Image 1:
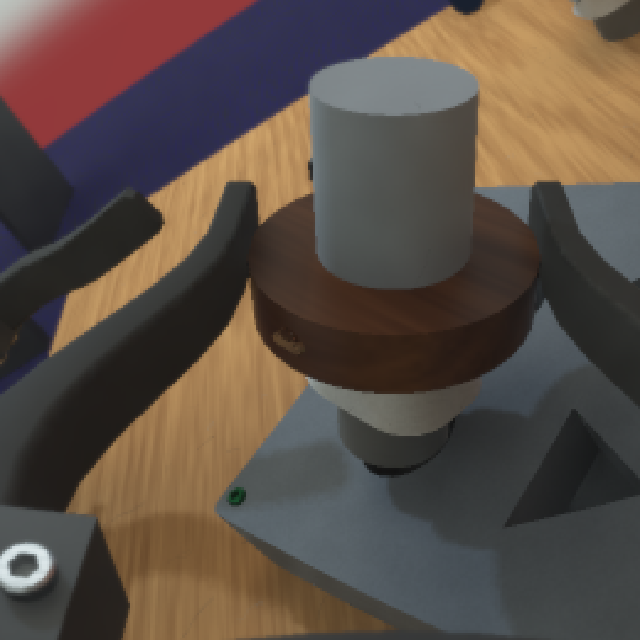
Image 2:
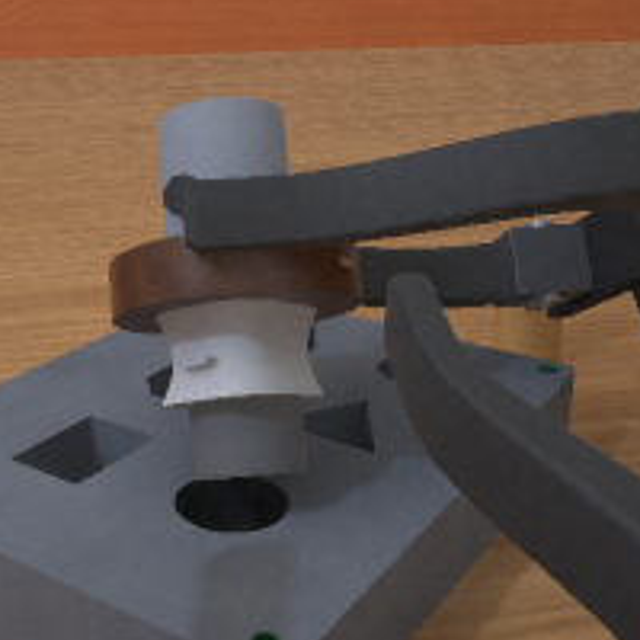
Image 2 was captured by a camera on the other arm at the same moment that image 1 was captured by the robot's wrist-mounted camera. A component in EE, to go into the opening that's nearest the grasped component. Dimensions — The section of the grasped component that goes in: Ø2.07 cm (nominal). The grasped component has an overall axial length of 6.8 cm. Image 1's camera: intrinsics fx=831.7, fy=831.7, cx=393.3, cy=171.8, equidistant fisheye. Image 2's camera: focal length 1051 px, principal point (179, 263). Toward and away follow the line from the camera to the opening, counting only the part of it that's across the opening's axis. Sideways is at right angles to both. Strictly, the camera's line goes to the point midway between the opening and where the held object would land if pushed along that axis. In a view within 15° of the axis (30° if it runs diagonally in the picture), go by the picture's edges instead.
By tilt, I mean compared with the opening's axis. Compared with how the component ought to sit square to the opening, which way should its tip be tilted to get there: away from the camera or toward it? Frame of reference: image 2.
Away from the camera
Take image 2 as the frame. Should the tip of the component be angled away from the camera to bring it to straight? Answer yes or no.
yes
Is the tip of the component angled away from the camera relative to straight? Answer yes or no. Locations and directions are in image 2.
no
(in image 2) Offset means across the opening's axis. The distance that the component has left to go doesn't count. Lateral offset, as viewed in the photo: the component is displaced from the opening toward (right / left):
Right
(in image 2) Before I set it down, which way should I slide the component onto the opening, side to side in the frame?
Left
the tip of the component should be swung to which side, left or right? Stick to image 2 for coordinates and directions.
left
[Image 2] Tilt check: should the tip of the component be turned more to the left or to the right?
left
